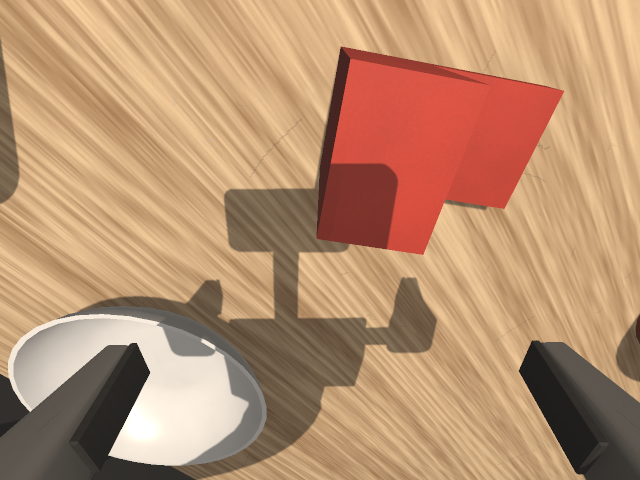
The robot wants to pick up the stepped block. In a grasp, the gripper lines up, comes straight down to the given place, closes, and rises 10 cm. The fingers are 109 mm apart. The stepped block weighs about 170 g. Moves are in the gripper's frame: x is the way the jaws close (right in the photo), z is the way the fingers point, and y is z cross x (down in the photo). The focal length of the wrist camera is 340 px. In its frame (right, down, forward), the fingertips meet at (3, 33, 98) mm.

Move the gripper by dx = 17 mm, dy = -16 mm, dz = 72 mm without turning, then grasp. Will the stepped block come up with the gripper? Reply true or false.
true
